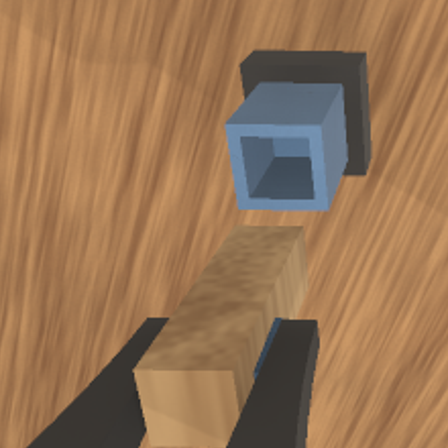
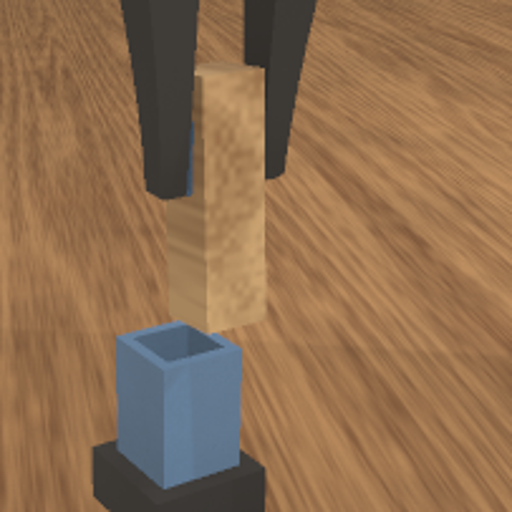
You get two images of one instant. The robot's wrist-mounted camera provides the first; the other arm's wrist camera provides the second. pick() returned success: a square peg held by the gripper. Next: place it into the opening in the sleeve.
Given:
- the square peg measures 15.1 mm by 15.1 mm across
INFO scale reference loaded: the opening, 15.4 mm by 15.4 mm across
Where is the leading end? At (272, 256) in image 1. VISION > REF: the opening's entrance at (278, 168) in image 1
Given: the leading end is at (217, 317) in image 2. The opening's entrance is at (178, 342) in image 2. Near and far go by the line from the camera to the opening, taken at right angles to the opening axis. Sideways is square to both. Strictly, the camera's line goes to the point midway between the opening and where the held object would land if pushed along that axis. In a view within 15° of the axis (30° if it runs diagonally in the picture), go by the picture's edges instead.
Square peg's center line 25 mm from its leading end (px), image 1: (242, 313)
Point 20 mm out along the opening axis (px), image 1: (255, 208)
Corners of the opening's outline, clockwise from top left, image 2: (132, 338), (188, 323), (224, 347), (167, 362)
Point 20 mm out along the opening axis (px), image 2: (178, 262)
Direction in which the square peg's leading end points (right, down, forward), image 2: [0.04, 0.95, 0.31]
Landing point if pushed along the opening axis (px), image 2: (216, 368)
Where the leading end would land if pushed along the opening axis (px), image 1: (285, 229)

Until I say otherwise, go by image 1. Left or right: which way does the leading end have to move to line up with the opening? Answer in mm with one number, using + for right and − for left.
-8

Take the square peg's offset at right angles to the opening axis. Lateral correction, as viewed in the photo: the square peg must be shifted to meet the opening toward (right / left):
Left

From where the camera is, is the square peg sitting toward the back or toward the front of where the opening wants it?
back

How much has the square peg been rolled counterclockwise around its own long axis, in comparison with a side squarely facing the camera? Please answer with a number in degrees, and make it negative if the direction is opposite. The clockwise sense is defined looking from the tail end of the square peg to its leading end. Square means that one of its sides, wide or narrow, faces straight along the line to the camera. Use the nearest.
+30

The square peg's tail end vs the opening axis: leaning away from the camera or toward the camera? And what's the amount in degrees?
Toward, 4°
